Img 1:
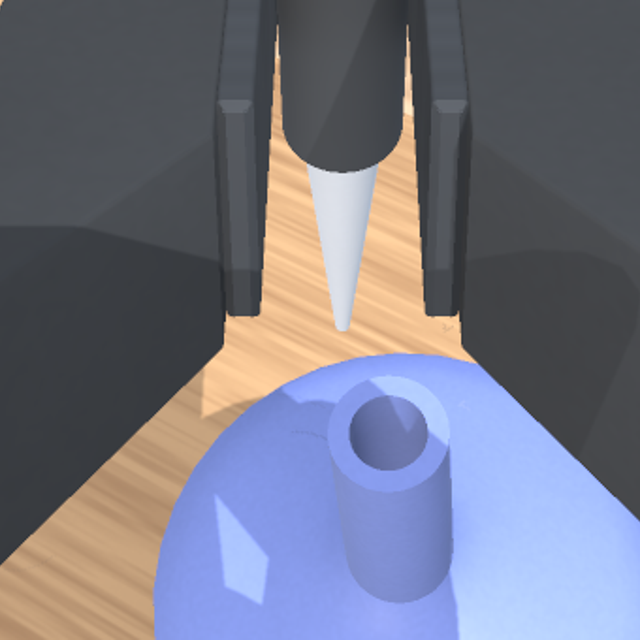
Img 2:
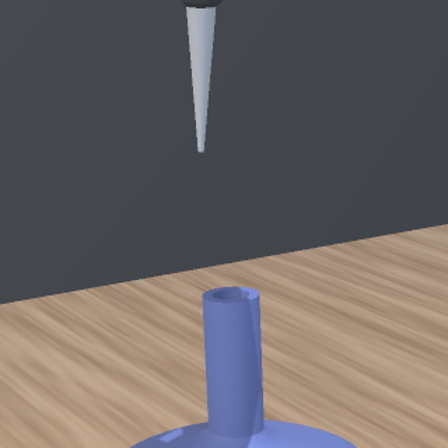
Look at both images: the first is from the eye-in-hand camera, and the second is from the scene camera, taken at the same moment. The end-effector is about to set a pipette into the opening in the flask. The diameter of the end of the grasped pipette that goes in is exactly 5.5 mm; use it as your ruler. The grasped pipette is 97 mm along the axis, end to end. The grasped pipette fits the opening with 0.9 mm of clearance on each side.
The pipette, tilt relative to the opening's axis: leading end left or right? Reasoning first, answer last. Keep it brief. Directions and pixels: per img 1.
Leading end at [342, 325]
30 mm back along its center line: [342, 108]
If it were straight, that would be at [314, 106]
The difference has a component of 27.4 px right
At about 15.21 px/mm, that's 27.4 / 15.21 = 1.8 mm
Its back end leans asin(1.8 / 30) = 3° that way, so its leading end points left
So: left

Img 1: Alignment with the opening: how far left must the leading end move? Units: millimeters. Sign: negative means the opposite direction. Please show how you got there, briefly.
Leading end at [342, 325], opening at [388, 432]
Gap along the axis ≈ 29.6 mm
Pushed straight in, it lands at [362, 479]
Its miss has a component of 31.3 px left
Scale that way ≈ 10.76 px/mm
Offset = 31.3 / 10.76 = 2.9 mm
So: -2.9

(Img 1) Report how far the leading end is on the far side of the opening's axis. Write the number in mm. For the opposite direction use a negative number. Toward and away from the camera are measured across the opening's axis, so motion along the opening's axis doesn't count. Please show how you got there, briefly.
Img 1: leading end at [342, 325], opening at [388, 432]
Img 2: leading end at [201, 151], opening at [230, 294]
Let g be the gap along the axis, d the offset away from img 1's camera, and s the offset to the right in img 1
s ≈ -2.9 mm
In img 1 it looks 8.4 mm out along the axis: 0.42 g + 0.91 d + 0.02 s = 8.4
In img 2 it looks 27.7 mm out along the axis: 0.96 g + 0.25 d - 0.14 s = 27.7
Solving: g = 29.6 mm, d = -4.4 mm
So: -4.4

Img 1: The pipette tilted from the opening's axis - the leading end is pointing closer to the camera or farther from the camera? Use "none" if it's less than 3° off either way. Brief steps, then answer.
If it were straight, the pipette would be seen about 28° from end-on
It's seen about 28° from end-on
Its back end leans 28 - 28 = 0°
So: none
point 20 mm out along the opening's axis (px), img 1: [378, 330]
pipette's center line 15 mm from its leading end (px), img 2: [201, 73]
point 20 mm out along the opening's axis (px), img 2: [226, 196]
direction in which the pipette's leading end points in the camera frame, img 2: [0.00, 0.94, 0.34]
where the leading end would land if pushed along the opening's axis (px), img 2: [207, 298]
